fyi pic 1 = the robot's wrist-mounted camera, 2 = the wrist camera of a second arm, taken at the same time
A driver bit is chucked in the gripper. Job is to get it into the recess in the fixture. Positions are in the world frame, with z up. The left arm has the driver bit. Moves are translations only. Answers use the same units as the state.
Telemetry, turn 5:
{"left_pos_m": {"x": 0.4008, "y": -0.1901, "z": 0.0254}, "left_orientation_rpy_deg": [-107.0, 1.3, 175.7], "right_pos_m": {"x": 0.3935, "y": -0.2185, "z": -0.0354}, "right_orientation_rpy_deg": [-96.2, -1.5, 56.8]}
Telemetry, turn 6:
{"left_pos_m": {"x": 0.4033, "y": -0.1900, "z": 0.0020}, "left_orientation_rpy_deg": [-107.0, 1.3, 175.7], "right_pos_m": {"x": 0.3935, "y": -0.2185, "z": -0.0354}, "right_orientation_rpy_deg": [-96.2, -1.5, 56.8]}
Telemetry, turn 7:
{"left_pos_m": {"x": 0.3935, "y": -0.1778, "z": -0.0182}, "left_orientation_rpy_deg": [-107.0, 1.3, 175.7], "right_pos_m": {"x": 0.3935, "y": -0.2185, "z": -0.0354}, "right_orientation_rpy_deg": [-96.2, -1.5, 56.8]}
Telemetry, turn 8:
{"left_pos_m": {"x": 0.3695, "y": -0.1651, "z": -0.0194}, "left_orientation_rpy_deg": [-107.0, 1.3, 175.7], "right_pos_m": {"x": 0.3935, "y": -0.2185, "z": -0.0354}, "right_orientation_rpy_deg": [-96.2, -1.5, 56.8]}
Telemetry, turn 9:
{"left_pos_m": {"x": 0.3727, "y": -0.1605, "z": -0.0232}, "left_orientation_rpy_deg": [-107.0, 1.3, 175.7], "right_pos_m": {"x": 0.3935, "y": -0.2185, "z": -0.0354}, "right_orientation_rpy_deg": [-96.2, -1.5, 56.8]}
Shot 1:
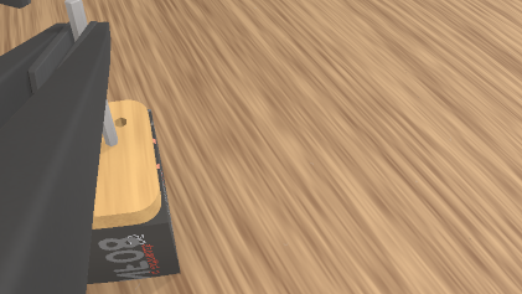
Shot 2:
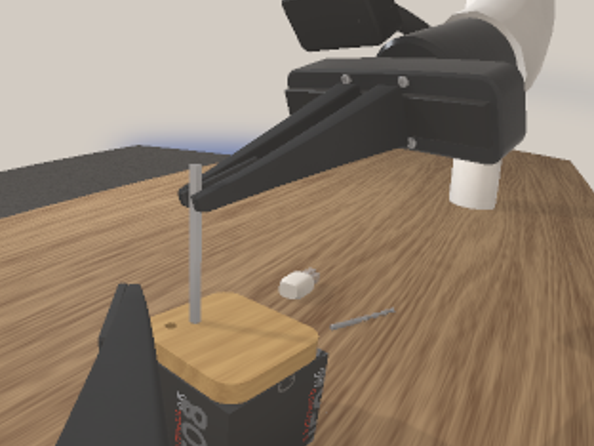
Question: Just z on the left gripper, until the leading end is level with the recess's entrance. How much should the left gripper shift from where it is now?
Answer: {"x": 0.0000, "y": 0.0000, "z": -0.0002}
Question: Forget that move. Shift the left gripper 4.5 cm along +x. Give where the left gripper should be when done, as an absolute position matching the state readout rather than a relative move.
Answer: {"x": 0.4177, "y": -0.1605, "z": -0.0232}
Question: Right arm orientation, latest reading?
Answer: [-96.2, -1.5, 56.8]
